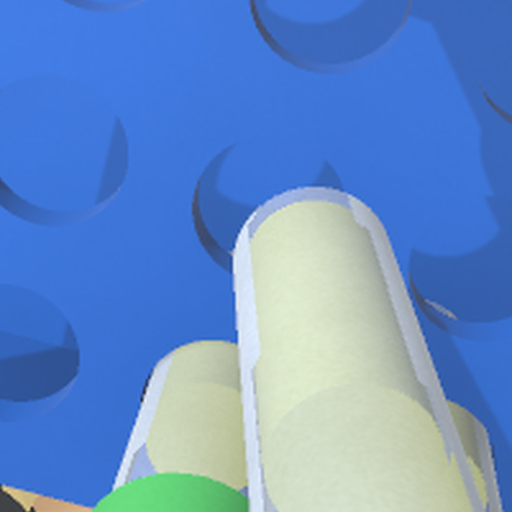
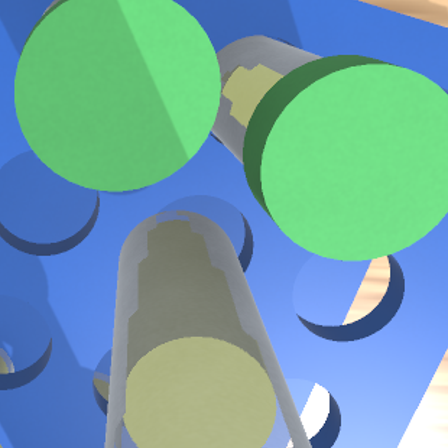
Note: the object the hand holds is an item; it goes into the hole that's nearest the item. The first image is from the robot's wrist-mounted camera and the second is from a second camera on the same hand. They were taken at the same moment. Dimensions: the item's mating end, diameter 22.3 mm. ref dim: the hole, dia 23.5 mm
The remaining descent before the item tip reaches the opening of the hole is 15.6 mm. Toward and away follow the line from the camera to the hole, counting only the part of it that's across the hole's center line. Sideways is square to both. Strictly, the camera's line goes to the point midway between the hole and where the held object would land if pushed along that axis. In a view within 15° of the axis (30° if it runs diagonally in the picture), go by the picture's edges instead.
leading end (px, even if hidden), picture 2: [176, 264]
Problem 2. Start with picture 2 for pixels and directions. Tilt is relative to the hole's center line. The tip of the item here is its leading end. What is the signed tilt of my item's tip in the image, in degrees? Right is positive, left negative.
4°
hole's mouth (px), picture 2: [197, 248]
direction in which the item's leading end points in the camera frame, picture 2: [0.15, -0.24, 0.96]
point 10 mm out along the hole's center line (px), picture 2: [206, 265]
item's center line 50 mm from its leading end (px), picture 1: [348, 432]
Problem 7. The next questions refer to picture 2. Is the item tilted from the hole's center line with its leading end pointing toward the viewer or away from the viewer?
away
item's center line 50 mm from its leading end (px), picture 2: [194, 382]
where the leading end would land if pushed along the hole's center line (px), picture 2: [165, 237]
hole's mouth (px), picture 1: [269, 211]
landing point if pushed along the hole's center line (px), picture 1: [315, 225]
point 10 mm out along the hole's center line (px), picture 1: [265, 231]
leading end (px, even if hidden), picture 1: [311, 259]
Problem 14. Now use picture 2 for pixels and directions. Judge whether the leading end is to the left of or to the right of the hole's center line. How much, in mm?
left, 5.1 mm
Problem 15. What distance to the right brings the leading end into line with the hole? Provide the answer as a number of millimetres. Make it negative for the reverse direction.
5.1
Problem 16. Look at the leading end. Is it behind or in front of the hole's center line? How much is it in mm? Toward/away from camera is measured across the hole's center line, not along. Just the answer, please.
in front, 5.1 mm
